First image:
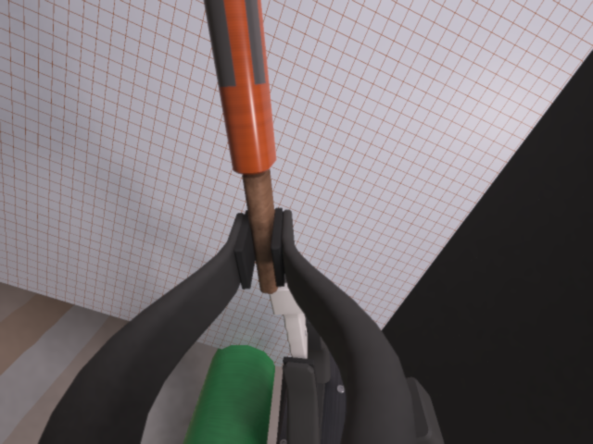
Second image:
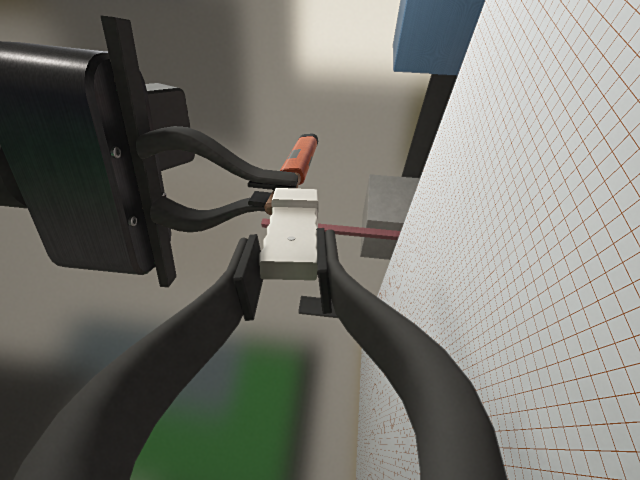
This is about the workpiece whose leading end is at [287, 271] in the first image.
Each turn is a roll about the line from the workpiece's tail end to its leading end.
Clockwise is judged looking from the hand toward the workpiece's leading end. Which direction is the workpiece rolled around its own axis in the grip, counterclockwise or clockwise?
clockwise
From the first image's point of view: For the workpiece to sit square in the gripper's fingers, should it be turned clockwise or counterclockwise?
clockwise
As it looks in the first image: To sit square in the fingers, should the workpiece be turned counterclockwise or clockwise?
clockwise
